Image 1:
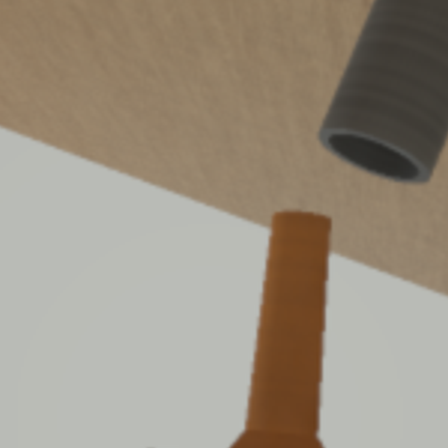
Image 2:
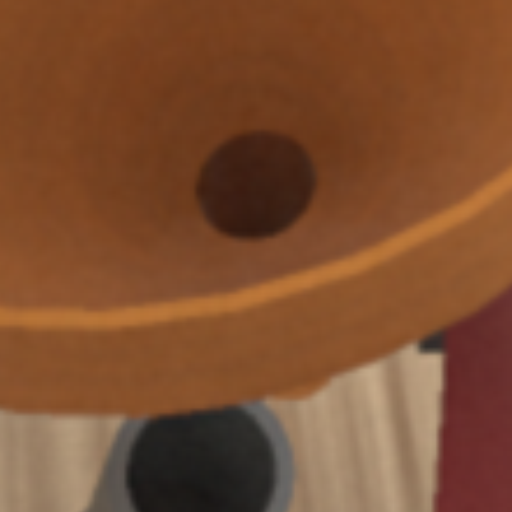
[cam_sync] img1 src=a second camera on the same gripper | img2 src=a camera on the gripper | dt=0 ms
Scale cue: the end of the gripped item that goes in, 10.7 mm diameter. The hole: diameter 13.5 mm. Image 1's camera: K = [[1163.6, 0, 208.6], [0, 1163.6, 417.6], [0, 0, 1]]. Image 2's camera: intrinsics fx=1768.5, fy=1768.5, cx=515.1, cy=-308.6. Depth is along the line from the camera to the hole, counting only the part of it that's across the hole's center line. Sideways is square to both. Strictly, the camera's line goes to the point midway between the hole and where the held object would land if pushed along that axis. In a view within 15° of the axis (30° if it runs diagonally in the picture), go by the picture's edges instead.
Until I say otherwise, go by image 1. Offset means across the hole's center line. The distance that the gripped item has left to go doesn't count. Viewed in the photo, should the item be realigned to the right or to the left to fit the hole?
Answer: Right

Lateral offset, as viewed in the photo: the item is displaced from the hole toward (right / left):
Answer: Left

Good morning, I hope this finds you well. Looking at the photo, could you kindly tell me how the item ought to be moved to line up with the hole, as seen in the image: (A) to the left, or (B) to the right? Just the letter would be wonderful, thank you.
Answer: B

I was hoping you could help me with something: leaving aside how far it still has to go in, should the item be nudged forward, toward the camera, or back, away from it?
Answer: forward

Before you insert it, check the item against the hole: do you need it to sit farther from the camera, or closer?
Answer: Closer

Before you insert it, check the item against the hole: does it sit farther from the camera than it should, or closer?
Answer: Farther

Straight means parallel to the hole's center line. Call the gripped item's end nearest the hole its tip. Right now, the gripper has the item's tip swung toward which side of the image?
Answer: Left
